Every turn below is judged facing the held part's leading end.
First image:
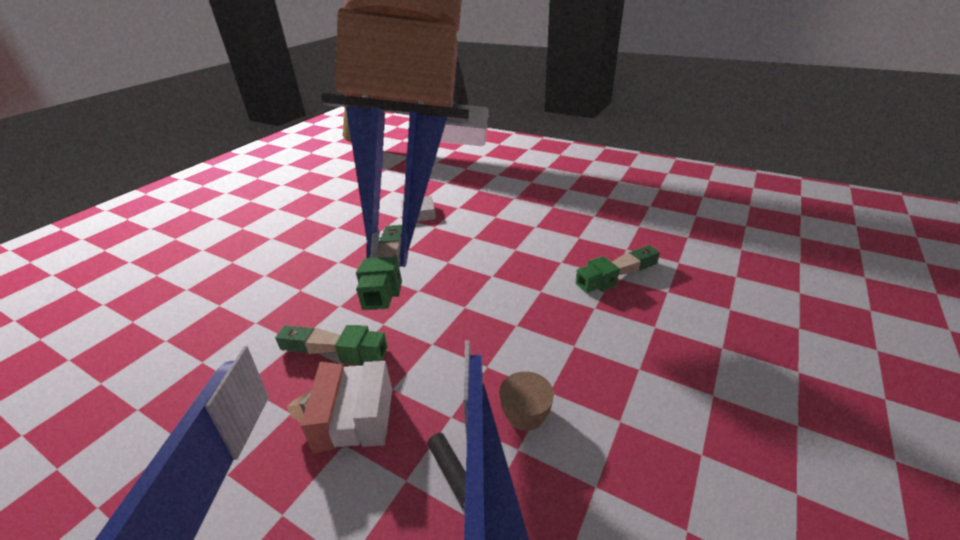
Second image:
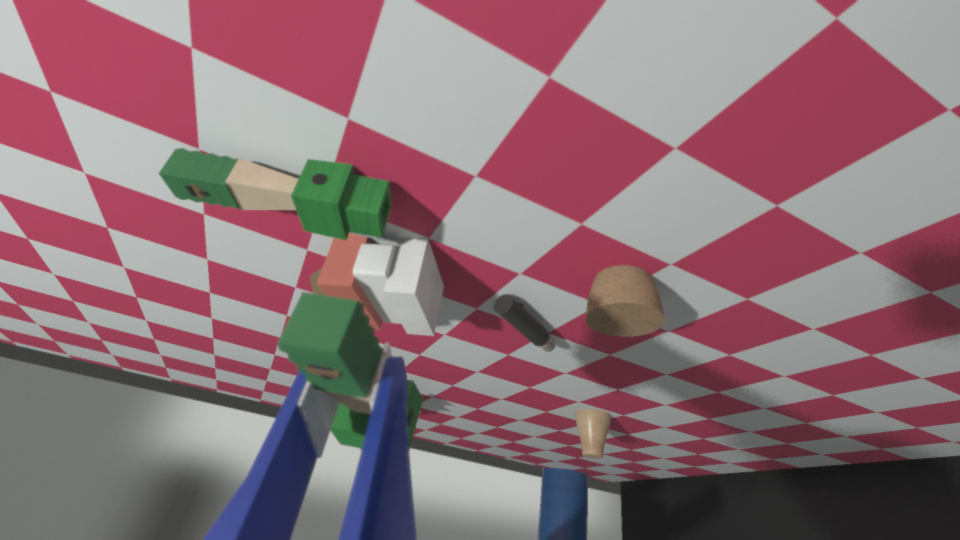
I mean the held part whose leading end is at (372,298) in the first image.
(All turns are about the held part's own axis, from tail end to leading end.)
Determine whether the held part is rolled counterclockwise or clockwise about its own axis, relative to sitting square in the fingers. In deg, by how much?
counterclockwise, 11.2 degrees
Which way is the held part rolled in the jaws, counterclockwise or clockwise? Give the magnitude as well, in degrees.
counterclockwise, 11.2 degrees
